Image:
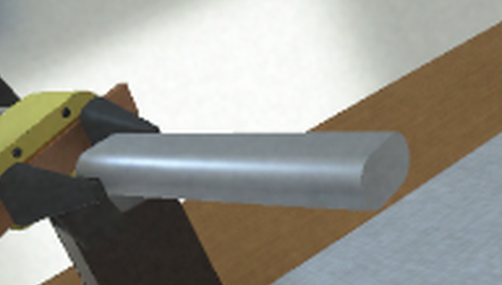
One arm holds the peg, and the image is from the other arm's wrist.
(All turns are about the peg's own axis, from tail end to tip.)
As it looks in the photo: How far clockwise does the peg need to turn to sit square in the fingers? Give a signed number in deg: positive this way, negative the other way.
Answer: -9
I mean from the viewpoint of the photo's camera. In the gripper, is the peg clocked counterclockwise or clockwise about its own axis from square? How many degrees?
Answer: clockwise, 9°
